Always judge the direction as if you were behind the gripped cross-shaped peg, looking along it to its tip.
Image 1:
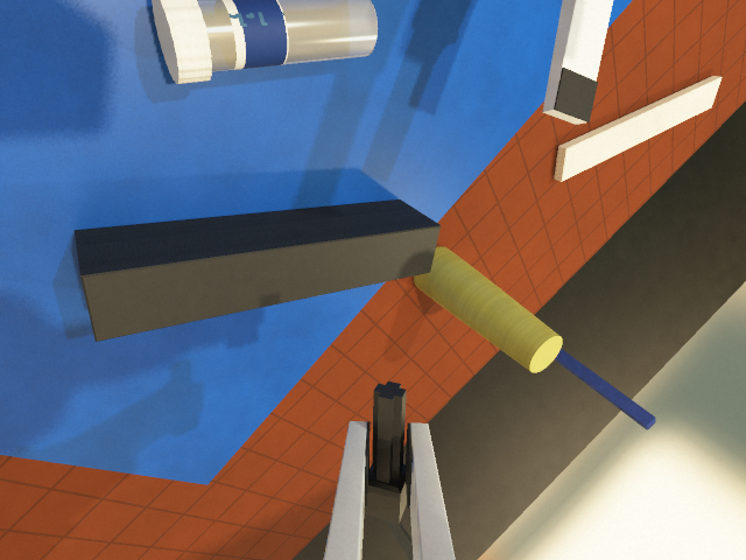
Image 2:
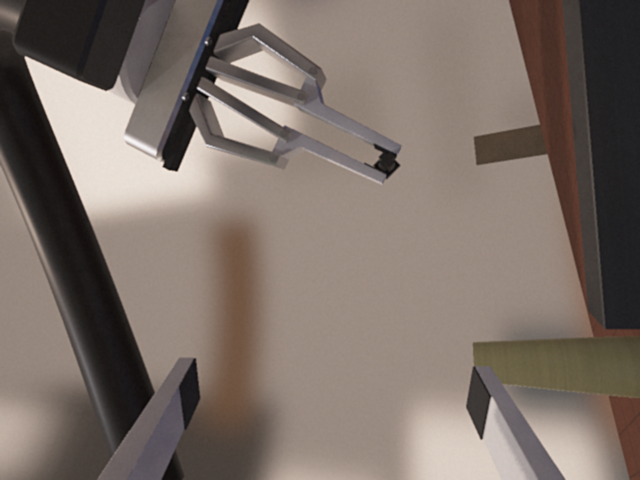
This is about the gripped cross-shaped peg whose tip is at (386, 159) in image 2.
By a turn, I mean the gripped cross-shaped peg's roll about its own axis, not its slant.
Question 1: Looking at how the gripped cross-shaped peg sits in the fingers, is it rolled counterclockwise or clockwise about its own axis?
Counterclockwise
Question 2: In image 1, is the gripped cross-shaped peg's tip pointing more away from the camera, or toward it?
Toward
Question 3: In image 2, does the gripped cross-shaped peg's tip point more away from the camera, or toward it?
Toward
